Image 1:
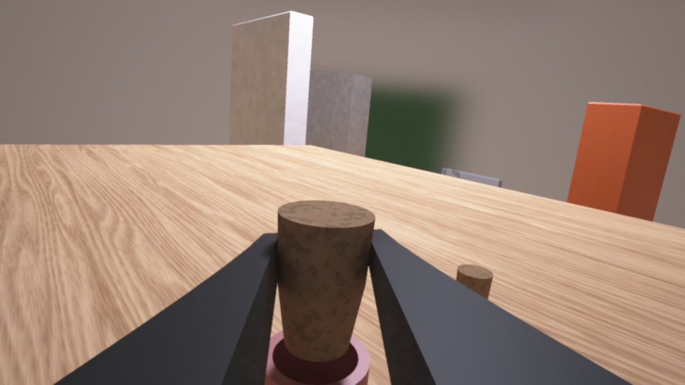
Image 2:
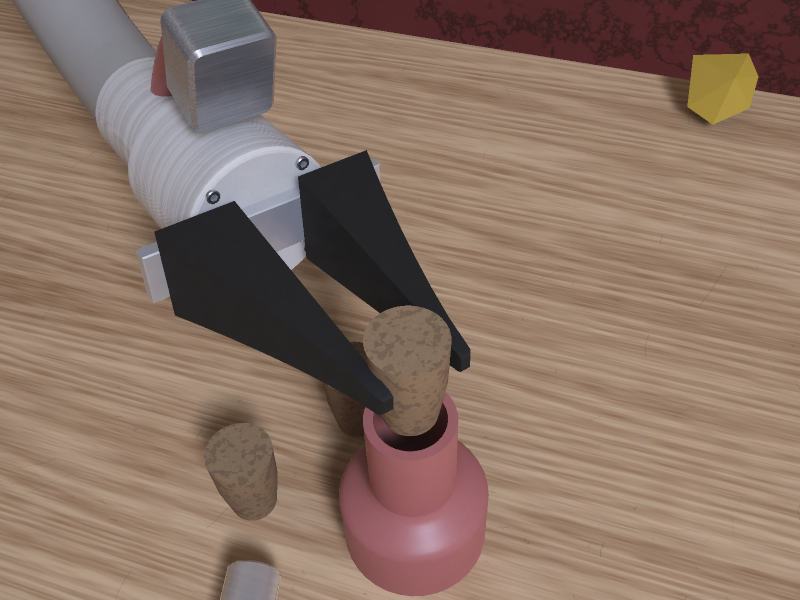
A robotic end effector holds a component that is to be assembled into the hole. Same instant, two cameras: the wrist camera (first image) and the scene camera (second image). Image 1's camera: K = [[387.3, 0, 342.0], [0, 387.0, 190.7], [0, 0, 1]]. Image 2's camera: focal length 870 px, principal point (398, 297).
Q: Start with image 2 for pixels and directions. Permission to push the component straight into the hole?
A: Yes. It's lined up and straight, so push it straight in.
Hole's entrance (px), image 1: (315, 354)
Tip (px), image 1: (316, 340)
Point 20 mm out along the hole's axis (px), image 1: (320, 288)
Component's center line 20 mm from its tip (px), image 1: (322, 273)
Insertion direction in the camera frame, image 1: [-0.08, 0.97, 0.21]
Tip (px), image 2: (410, 411)
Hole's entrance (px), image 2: (410, 418)
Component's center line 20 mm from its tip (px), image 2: (408, 374)
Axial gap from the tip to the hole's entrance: 4.2 mm
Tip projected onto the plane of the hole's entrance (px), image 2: (410, 418)
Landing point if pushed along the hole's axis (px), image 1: (315, 354)
